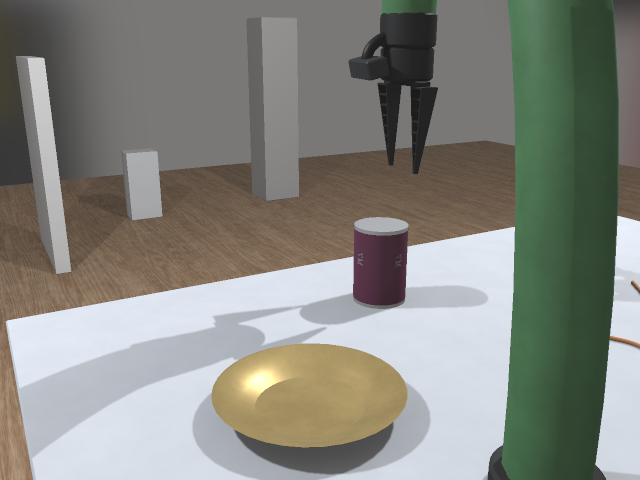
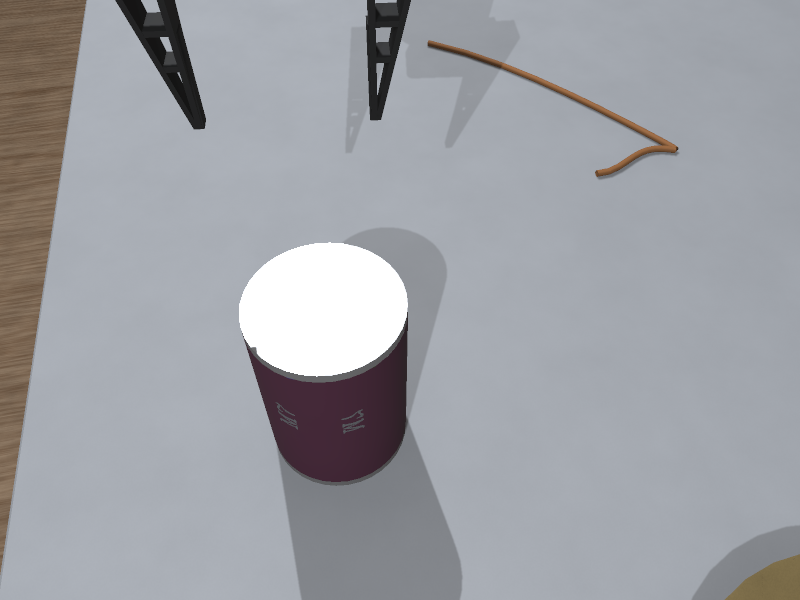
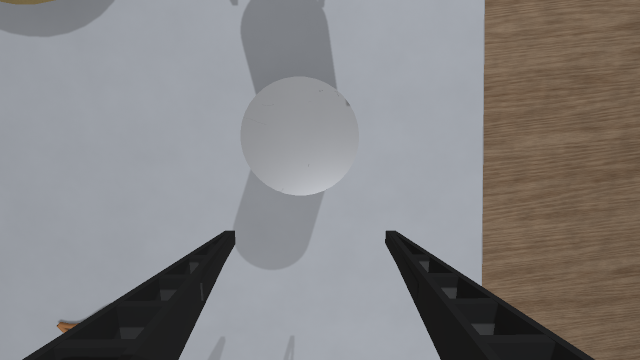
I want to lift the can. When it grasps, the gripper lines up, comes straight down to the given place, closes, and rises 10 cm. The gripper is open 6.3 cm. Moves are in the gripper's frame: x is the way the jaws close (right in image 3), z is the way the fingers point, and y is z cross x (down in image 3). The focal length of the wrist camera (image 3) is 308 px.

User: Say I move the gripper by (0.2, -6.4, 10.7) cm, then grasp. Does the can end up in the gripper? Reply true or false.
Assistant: false
